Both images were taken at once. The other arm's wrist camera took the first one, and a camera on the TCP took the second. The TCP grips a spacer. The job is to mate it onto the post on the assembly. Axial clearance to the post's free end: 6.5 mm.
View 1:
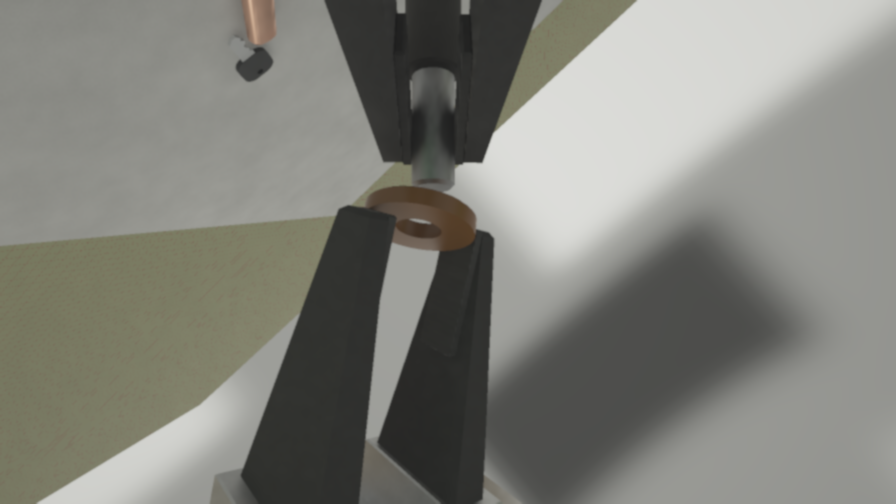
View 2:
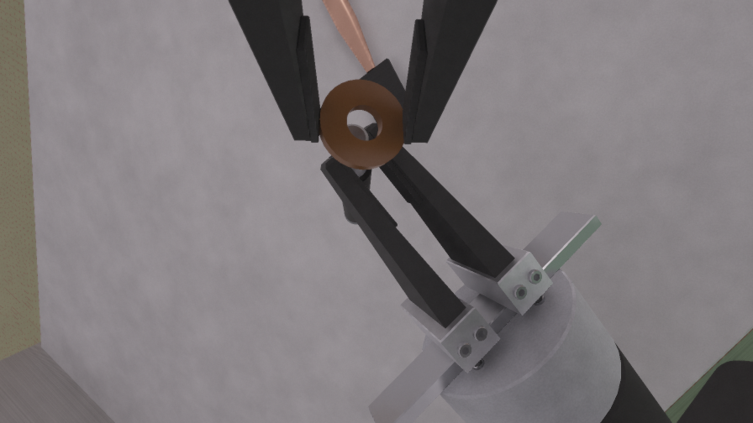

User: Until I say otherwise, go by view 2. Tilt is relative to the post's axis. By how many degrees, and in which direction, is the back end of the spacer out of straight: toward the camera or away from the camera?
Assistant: 4°, toward the camera
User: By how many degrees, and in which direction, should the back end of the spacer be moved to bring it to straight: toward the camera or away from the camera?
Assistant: 4°, away from the camera
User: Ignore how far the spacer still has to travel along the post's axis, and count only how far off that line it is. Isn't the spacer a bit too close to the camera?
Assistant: No
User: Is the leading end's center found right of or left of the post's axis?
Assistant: right
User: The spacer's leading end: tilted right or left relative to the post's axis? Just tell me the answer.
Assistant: left
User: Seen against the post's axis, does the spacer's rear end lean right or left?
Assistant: right
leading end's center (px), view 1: [421, 213]
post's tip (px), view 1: [433, 188]
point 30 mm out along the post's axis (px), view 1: [433, 311]
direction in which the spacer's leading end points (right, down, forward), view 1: [0.14, -0.92, 0.36]
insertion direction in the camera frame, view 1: [0.00, -0.99, 0.13]
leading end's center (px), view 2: [361, 127]
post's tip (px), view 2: [352, 138]
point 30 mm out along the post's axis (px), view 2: [350, 93]
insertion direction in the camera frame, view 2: [-0.05, 0.20, 0.98]
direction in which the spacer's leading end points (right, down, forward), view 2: [-0.32, 0.12, 0.94]
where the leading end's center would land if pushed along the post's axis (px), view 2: [361, 135]
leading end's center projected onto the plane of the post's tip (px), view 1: [421, 186]
